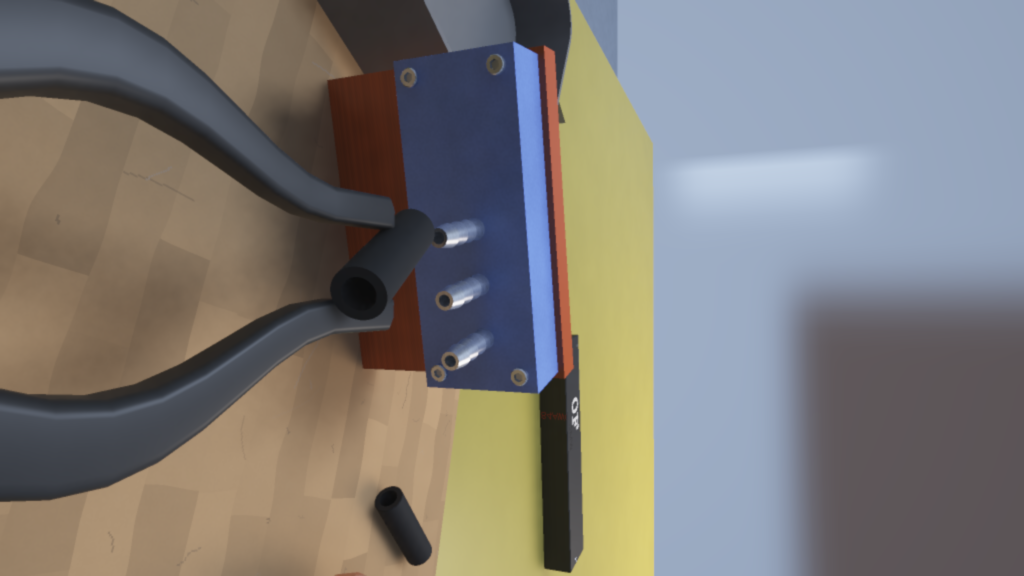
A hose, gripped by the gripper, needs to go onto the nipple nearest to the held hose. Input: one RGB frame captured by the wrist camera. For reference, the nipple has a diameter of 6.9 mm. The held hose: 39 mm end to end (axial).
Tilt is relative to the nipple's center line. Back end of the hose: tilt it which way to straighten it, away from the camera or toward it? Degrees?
Away from the camera, 10°

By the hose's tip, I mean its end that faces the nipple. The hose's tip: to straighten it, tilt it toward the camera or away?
Toward, by 10°.

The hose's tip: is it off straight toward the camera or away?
Away, by 10°.

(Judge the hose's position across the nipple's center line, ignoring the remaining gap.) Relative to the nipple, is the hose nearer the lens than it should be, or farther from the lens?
Farther

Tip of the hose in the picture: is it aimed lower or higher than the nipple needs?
higher

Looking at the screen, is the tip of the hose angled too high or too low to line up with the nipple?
Too high

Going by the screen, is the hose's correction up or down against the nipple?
The correction is down on the screen.

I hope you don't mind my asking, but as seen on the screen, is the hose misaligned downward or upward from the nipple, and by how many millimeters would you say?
Upward, 3.4 mm

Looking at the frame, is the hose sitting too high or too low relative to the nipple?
Too high
